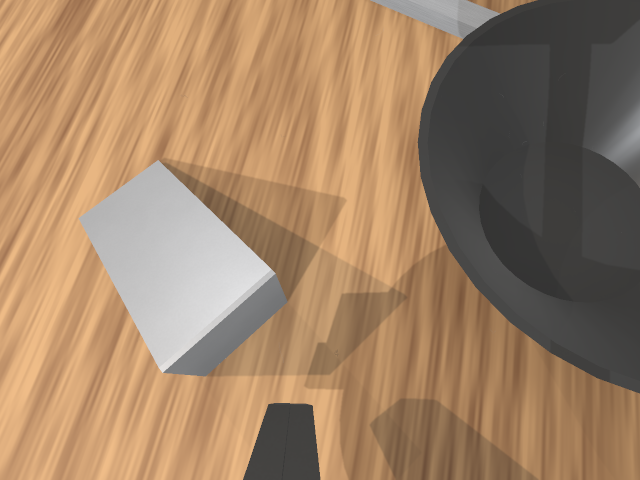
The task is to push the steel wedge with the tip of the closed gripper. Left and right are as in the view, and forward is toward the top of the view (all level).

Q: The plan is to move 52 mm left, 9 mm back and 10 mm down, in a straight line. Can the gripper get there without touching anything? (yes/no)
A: yes

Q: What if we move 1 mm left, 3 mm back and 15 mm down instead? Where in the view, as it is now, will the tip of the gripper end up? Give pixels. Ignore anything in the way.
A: (291, 422)

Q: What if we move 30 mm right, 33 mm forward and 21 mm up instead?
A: (390, 297)

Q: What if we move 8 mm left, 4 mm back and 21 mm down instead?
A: (272, 424)

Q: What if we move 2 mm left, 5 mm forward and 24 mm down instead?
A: (292, 397)

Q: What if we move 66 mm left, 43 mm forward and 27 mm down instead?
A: (141, 300)

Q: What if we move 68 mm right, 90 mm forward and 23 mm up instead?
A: (492, 131)
